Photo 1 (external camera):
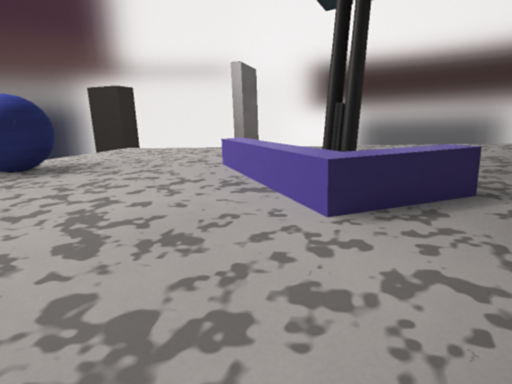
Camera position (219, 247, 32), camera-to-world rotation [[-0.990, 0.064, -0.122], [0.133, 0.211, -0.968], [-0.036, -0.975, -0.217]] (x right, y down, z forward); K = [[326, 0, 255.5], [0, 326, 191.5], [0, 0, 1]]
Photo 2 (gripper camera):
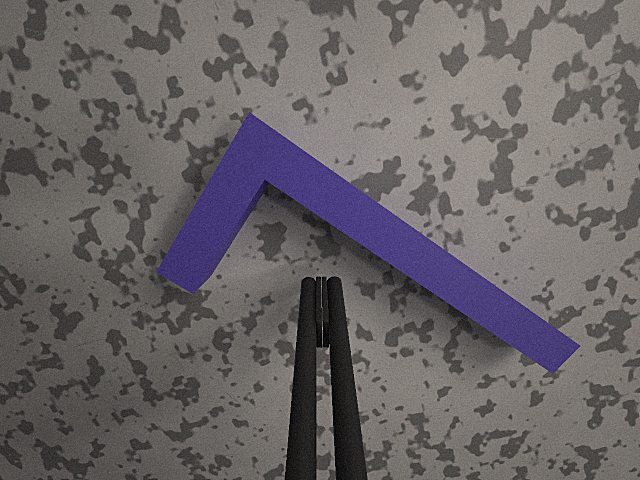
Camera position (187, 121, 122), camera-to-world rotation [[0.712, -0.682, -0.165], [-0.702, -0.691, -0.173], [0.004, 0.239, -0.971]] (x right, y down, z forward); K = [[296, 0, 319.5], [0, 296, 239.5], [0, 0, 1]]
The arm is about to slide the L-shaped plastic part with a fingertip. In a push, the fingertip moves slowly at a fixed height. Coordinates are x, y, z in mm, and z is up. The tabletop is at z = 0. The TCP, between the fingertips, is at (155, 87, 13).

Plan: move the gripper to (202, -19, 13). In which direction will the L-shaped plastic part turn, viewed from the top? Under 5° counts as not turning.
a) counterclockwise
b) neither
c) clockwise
b

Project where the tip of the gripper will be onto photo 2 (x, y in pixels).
(573, 380)
